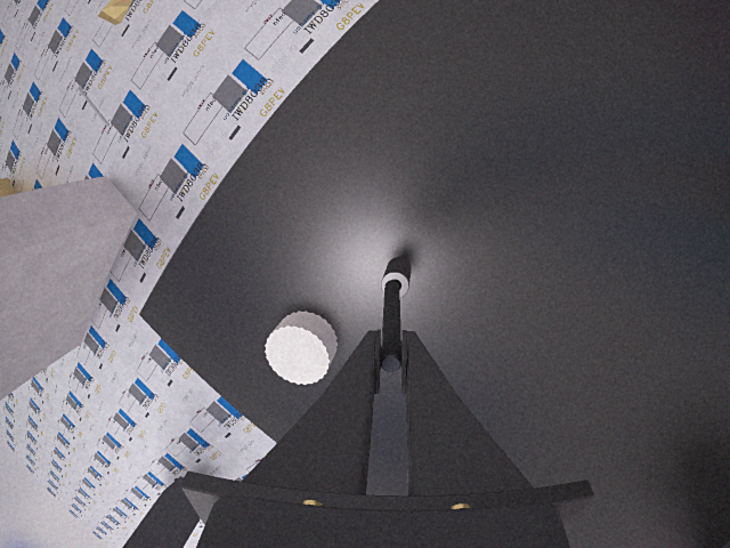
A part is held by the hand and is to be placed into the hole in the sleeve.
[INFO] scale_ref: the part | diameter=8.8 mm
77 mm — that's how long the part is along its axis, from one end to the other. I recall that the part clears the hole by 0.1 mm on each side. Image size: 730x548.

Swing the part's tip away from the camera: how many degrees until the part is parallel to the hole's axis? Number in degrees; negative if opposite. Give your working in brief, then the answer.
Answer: Tip at (392, 286)
50 mm back along its center line: (391, 330)
If it were straight, that would be at (382, 322)
The difference has a component of 5.0 px farther from the camera
At about 1.91 px/mm, that's 5.0 / 1.91 = 2.6 mm
Its tail end leans asin(2.6 / 50) = 3° that way, so its tip points closer to the camera
=> +3
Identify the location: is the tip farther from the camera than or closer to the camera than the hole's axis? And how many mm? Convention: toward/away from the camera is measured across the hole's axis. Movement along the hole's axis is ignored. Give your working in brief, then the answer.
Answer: Tip at (392, 286), hole at (394, 285)
Gap along the axis ≈ 23.6 mm
Pushed straight in, it lands at (395, 273)
Its miss has a component of 11.6 px closer to the camera
Scale that way ≈ 1.45 px/mm
Offset = 11.6 / 1.45 = 8.0 mm
=> Closer, 8.0 mm
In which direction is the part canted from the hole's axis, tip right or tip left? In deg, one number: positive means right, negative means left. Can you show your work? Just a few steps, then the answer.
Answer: Tip at (392, 286)
50 mm back along its center line: (391, 330)
If it were straight, that would be at (382, 322)
The difference has a component of 10.9 px right
At about 2.15 px/mm, that's 10.9 / 2.15 = 5.1 mm
Its tail end leans asin(5.1 / 50) = 6° that way, so its tip points left
=> -6
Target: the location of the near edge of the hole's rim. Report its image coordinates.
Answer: (396, 279)
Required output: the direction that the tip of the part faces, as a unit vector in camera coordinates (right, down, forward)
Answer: [0.07, -0.38, 0.92]
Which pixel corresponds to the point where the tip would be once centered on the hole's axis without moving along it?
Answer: (391, 298)
